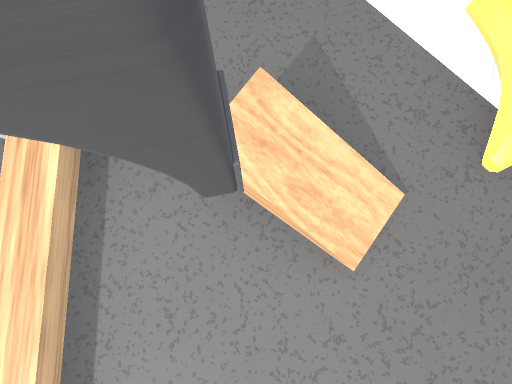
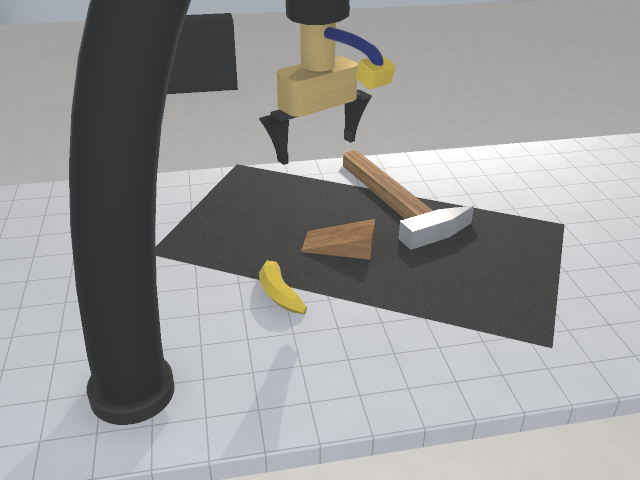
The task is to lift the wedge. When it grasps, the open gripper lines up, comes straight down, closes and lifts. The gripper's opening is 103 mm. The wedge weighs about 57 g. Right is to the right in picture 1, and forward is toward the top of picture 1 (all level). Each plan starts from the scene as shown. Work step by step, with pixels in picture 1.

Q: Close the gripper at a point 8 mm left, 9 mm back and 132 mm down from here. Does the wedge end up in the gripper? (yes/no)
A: Open fingertips: [234, 260] and [432, 223]
Their height above the table: 12 mm
Way in: clear.
The fingers overlap it by 1 mm from their tips.
They meet a corner or a slope.
That's too steep for friction to hold.
Answer: no

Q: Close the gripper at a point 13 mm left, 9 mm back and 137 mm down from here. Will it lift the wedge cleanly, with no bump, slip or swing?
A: Open fingertips: [225, 260] and [419, 224]
Their height above the table: 7 mm
Way in: clear.
The fingers overlap it by 7 mm from their tips.
They meet a corner or a slope.
That's too steep for friction to hold.
Answer: No
